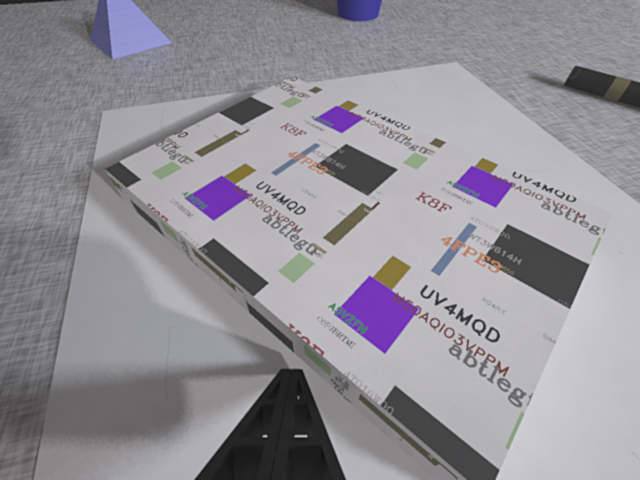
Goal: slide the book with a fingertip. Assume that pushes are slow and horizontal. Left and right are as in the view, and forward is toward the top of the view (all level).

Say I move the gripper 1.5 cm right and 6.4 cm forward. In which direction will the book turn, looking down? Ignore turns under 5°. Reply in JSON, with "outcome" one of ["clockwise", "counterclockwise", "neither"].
{"outcome": "neither"}
